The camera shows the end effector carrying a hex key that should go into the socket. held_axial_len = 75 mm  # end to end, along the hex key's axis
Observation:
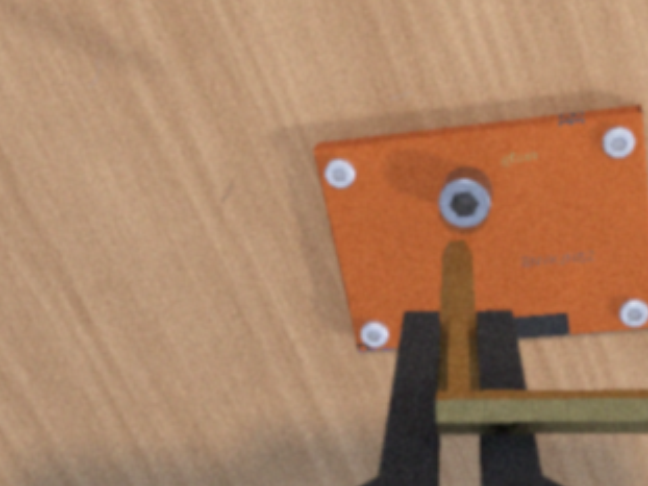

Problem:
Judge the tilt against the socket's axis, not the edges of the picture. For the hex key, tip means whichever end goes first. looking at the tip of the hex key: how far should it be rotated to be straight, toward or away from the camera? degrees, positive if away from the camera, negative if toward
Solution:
-10°
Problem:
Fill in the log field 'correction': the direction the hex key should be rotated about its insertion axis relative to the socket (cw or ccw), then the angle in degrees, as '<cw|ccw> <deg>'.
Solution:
ccw 8
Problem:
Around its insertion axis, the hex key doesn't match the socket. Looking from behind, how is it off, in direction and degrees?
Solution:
Clockwise by 8°
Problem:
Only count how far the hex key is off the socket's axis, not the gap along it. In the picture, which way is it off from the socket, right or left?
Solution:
right
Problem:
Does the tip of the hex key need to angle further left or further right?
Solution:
Further right
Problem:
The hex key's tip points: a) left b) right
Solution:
a
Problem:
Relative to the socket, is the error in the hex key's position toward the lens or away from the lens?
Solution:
Toward the lens
